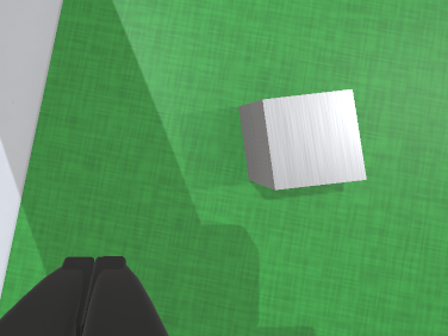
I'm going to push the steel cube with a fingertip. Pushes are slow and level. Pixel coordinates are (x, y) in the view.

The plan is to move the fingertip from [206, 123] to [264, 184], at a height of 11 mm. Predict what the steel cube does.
It slides, and turns counterclockwise by about 30° (seen from above).
